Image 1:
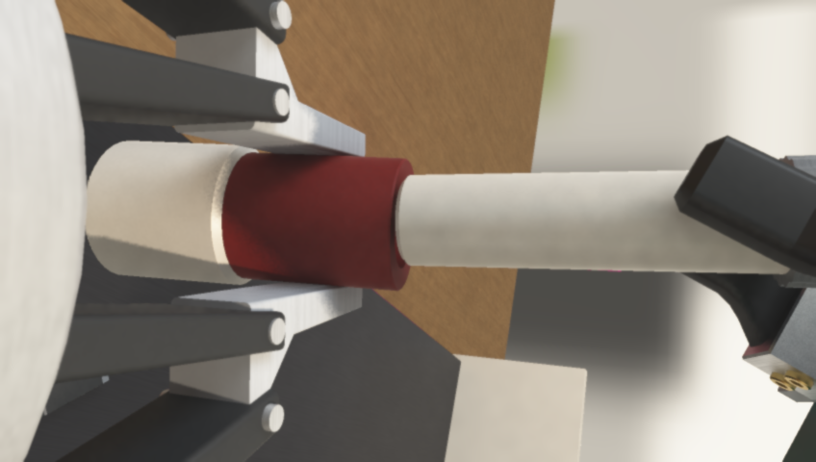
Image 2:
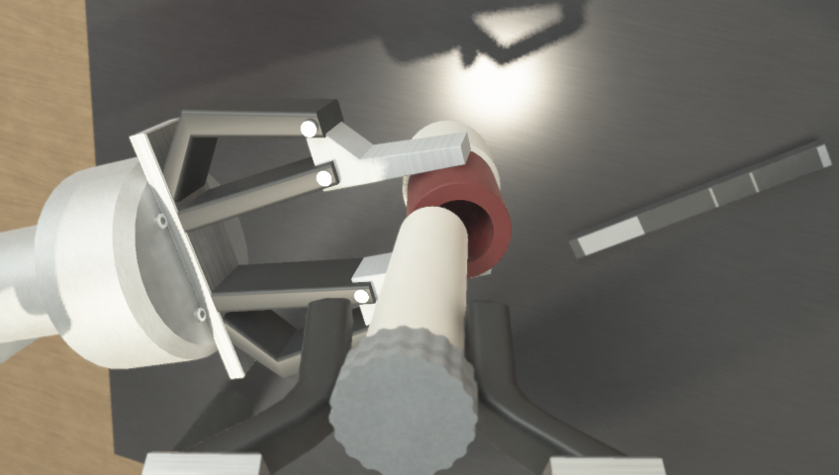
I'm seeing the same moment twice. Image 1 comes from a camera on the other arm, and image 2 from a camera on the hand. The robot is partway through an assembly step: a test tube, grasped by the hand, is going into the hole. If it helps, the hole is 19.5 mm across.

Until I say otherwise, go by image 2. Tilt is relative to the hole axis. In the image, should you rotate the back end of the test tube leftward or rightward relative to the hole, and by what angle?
Rightward, 5°

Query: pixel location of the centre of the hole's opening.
(458, 232)

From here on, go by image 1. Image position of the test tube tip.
(406, 220)

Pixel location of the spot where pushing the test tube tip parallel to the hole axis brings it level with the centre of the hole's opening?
(398, 219)

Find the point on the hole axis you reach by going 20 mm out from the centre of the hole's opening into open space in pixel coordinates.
(495, 230)

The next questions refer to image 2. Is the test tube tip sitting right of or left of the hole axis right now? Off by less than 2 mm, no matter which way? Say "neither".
left

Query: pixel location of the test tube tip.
(433, 238)

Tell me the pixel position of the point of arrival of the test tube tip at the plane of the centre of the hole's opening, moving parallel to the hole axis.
(433, 235)

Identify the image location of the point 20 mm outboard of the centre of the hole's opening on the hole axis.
(464, 263)

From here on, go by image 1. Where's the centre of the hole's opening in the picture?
(404, 224)

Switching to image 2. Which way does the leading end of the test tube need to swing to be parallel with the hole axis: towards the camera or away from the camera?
towards

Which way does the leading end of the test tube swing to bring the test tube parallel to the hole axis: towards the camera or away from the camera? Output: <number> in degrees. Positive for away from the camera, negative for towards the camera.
-2
